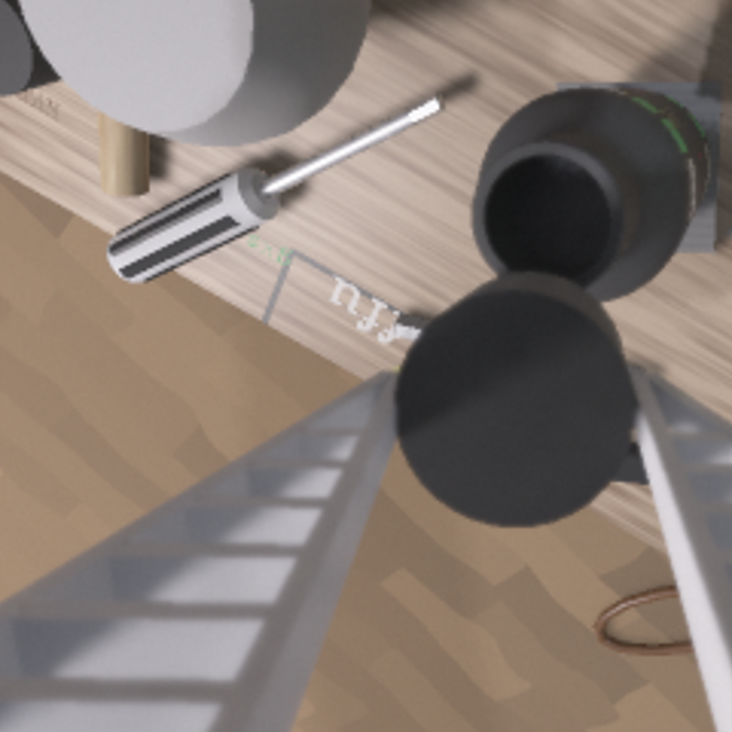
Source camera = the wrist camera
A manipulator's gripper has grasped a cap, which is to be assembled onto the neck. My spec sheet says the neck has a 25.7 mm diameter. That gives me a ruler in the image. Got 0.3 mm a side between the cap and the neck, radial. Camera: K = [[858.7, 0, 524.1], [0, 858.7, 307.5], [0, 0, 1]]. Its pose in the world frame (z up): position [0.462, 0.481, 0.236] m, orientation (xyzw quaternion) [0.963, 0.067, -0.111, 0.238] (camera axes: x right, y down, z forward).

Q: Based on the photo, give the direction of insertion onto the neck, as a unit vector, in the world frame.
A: [0.03, -0.22, -0.98]
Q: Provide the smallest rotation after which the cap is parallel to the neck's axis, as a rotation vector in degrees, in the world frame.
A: [9, -9, 2]
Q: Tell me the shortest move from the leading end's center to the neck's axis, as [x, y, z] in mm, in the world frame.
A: [-1.4, 23.1, -5.2]
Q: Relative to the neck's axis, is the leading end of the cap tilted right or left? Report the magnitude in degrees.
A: 10 deg left
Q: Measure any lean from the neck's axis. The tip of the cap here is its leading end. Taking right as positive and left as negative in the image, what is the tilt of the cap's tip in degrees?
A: -10°
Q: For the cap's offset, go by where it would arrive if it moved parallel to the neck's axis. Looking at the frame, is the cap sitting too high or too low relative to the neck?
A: Too low
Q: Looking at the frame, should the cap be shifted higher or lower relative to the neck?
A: Higher
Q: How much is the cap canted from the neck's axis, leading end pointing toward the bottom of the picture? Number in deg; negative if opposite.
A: +7
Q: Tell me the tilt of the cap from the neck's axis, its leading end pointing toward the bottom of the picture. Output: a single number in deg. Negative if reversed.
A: +7
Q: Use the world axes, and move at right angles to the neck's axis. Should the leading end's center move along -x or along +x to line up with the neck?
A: -x
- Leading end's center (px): (529, 366)
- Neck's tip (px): (545, 220)
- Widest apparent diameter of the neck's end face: 153 px
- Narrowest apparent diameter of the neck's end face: 147 px
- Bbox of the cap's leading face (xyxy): [436, 272, 624, 458]
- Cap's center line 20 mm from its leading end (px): (519, 392)
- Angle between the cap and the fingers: 9 deg
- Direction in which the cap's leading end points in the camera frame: [0.08, -0.12, 0.99]
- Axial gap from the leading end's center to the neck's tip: 3 mm
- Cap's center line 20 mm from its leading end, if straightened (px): (494, 408)
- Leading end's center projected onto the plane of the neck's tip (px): (534, 360)
